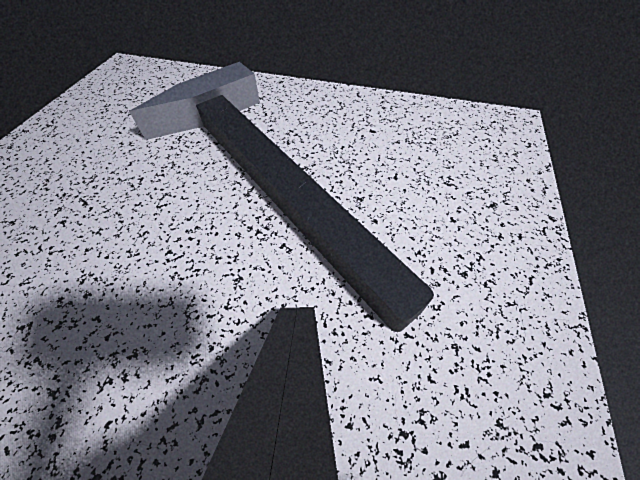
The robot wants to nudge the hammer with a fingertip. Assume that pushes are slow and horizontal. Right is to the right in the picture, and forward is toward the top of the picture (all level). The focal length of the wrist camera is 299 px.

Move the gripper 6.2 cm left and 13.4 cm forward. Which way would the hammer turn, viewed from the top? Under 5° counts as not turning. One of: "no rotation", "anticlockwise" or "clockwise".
anticlockwise

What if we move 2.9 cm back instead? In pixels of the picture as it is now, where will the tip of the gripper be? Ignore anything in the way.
(294, 382)

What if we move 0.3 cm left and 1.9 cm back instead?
(288, 357)

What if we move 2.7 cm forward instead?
(300, 259)

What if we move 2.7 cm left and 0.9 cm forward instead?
(240, 293)

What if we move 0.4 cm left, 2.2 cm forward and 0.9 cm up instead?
(289, 260)
